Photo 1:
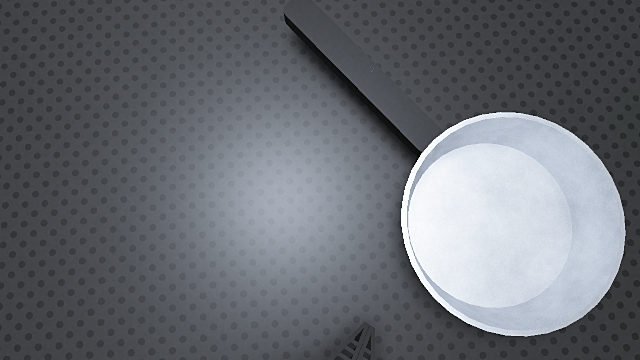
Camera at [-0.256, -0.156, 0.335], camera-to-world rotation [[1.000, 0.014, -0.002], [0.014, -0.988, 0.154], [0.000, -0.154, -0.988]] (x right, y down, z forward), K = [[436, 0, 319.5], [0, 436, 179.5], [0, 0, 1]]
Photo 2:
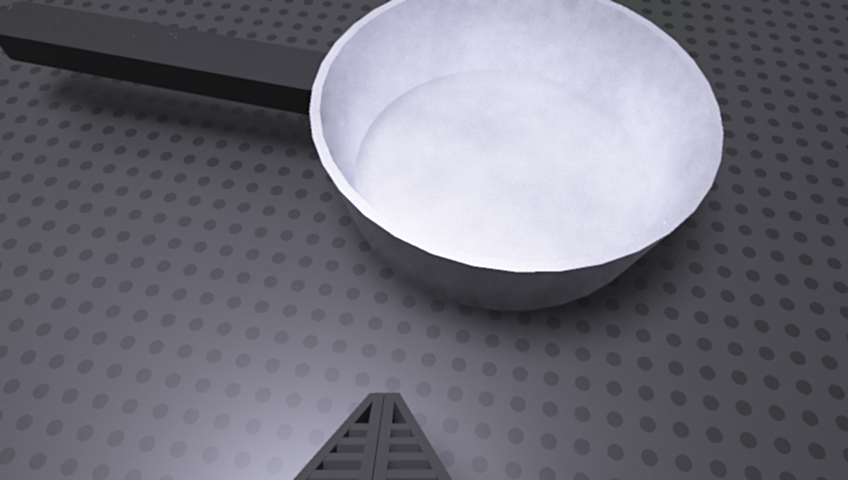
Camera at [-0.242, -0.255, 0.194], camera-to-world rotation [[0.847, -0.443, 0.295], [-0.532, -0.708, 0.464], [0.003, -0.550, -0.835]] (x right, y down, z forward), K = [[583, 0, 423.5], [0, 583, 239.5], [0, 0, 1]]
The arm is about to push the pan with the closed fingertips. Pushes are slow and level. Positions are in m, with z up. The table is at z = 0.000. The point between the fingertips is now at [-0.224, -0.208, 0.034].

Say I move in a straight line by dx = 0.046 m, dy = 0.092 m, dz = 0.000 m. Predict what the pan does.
It slides, and turns clockwise by about 25° (seen from above).
